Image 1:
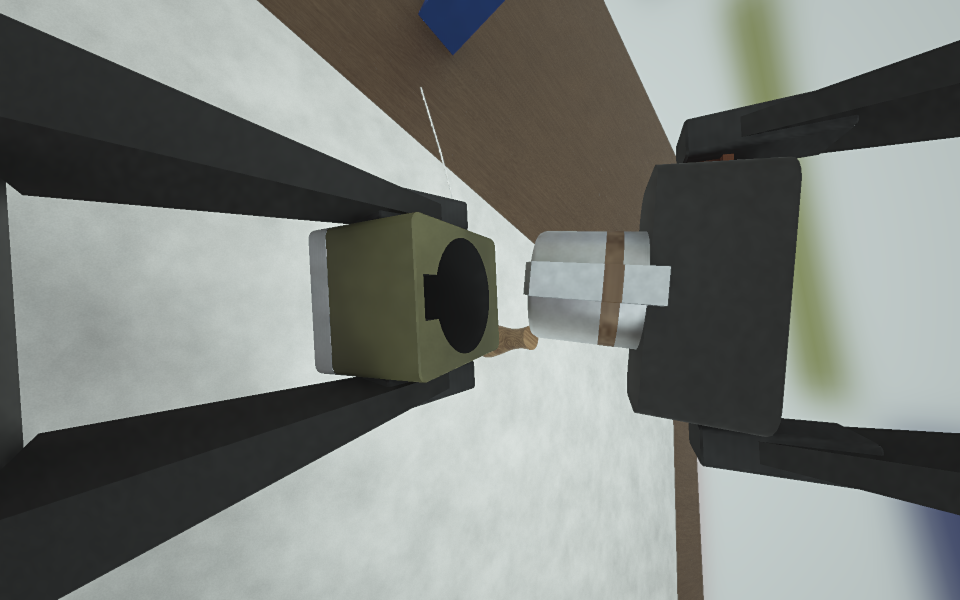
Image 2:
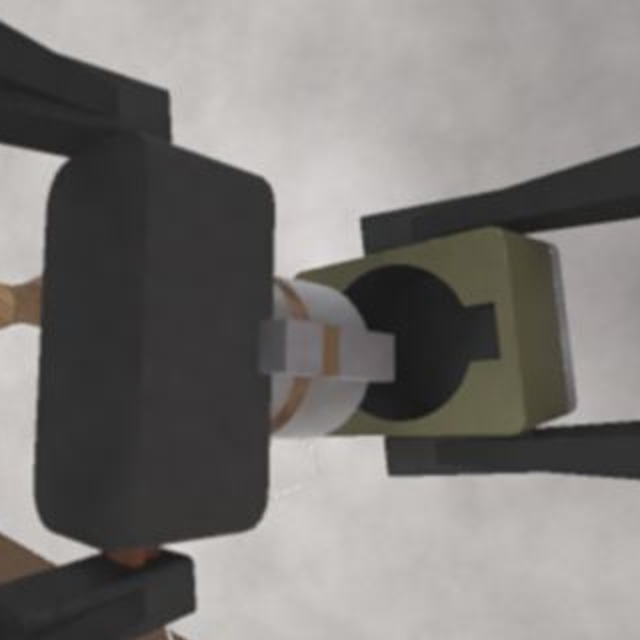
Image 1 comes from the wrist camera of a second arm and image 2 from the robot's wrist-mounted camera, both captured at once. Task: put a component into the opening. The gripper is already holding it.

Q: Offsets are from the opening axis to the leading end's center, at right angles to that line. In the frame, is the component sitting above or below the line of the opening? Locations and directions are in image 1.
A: Above
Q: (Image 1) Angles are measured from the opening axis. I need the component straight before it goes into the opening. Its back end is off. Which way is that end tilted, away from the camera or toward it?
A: Away from the camera.
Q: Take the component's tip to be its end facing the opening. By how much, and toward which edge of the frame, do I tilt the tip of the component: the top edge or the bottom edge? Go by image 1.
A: 7° toward the bottom edge
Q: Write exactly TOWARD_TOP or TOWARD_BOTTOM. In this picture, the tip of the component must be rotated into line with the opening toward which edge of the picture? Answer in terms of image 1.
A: TOWARD_BOTTOM
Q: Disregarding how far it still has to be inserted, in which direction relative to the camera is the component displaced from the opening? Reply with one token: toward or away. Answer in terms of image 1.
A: away
